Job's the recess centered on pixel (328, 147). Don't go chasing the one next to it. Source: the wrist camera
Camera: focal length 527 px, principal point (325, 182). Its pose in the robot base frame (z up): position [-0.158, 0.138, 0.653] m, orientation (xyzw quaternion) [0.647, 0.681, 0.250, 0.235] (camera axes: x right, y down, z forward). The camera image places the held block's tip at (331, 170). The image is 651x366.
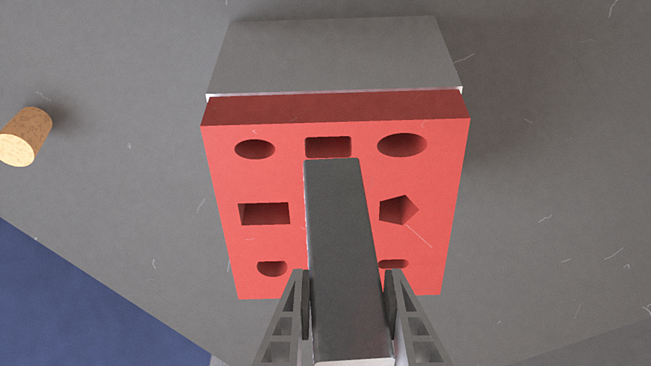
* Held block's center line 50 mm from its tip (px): (344, 288)
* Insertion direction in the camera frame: [0.00, -0.64, 0.76]
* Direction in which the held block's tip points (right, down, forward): [-0.07, -0.68, 0.73]
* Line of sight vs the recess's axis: 36 degrees
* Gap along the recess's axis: 40.6 mm
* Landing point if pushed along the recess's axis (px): (329, 107)

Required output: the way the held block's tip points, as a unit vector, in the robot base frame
[-0.04, -0.07, -1.00]

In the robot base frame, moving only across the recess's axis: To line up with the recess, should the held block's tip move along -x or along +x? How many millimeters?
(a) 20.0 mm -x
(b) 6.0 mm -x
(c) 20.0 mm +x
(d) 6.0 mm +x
c

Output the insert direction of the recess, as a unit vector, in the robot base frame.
[0.00, 0.00, -1.00]

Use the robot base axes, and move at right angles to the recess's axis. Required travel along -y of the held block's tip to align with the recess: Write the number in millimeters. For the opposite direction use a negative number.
-0.5

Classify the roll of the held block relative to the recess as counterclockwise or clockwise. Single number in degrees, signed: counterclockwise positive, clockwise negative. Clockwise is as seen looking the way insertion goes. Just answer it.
-2

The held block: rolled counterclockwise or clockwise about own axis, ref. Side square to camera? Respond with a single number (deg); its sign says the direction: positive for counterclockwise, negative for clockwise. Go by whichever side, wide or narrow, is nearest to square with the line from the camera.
-5

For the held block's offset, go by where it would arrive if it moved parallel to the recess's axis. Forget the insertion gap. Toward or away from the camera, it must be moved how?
Away from the camera

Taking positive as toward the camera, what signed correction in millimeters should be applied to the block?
-20.0 mm

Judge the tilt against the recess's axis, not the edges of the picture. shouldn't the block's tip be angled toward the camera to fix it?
no

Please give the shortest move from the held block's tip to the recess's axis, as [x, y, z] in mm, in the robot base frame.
[20.0, 0.5, 0.0]
